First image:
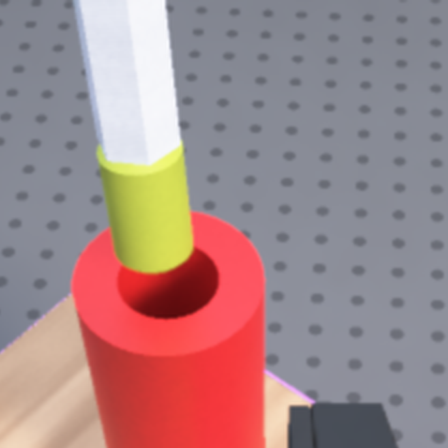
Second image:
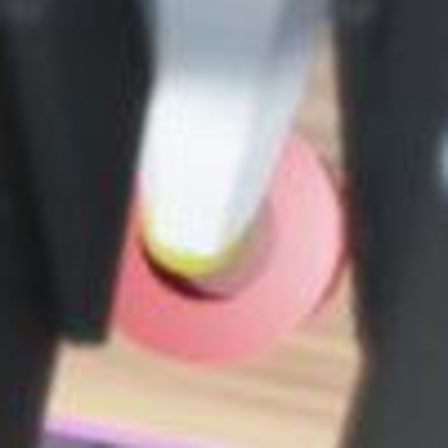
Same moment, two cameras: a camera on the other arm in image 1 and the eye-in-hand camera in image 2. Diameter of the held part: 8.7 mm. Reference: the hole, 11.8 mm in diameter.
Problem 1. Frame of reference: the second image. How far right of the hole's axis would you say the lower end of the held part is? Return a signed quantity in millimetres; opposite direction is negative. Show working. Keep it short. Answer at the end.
Leading end at (194, 221), hole at (208, 232)
Gap along the axis ≈ 4.6 mm
Pushed straight in, it lands at (199, 221)
Its miss has a component of 9.1 px left
Scale that way ≈ 11.93 px/mm
Offset = 9.1 / 11.93 = 0.8 mm
So: -0.8

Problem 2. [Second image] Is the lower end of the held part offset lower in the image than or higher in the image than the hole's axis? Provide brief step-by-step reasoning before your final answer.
Leading end at (194, 221), hole at (208, 232)
Gap along the axis ≈ 4.6 mm
Pushed straight in, it lands at (199, 221)
Its miss has a component of 10.8 px up in the image
Scale that way ≈ 11.9 px/mm
Offset = 10.8 / 11.9 = 0.9 mm
So: Higher

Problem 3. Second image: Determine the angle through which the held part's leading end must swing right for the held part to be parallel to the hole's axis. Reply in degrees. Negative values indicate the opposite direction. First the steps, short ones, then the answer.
Leading end at (194, 221)
50 mm back along its center line: (209, 134)
If it were straight, that would be at (119, 211)
The difference has a component of 86.7 px right
At about 16.54 px/mm, that's 86.7 / 16.54 = 5.2 mm
Its back end leans asin(5.2 / 50) = 6° that way, so its leading end points left
So: 6

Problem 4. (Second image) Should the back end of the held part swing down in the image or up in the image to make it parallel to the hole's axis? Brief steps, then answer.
Leading end at (194, 221)
50 mm back along its center line: (209, 134)
If it were straight, that would be at (119, 211)
The difference has a component of 77.6 px up in the image
At about 16.42 px/mm, that's 77.6 / 16.42 = 4.7 mm
Its back end leans asin(4.7 / 50) = 5° that way, so its leading end points down in the image
So: Down
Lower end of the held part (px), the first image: (154, 253)
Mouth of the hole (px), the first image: (168, 279)
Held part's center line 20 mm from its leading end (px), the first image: (131, 89)
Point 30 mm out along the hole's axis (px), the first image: (143, 57)
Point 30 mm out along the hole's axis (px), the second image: (172, 229)
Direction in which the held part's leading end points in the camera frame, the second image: [-0.18, 0.22, 0.96]
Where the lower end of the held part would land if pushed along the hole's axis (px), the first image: (158, 281)
